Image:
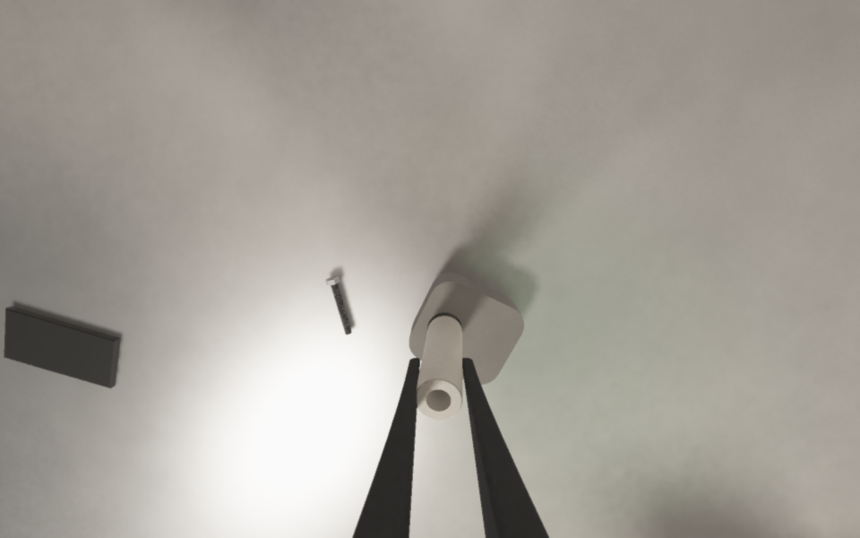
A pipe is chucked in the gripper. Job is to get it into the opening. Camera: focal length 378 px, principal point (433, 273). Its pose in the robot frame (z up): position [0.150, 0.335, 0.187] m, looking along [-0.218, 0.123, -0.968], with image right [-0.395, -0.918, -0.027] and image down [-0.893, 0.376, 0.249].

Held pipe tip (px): (444, 332)
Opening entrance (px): (444, 328)
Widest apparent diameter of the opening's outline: 35 px
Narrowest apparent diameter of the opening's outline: 32 px
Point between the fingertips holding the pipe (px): (440, 362)
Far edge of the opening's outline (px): (444, 344)
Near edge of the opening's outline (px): (444, 312)
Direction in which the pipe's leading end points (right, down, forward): [0.07, -0.27, 0.96]
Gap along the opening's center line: 4.0 mm
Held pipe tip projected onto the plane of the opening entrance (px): (444, 328)
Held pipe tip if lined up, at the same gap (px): (444, 332)
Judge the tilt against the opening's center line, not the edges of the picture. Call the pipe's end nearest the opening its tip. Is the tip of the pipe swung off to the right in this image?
Yes.
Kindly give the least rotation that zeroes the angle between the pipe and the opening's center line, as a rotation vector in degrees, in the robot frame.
[3, 0, 0]
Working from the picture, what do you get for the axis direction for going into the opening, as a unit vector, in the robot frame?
[0.00, 0.00, -1.00]
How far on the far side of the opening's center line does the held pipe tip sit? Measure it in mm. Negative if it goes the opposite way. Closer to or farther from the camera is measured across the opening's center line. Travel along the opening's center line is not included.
0.0
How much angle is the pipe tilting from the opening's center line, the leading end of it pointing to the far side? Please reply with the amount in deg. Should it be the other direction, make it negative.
-1.5
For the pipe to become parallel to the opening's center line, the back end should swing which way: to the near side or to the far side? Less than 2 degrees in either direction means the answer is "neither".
neither
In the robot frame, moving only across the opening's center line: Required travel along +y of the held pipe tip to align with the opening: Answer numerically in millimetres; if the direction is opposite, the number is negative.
0.1
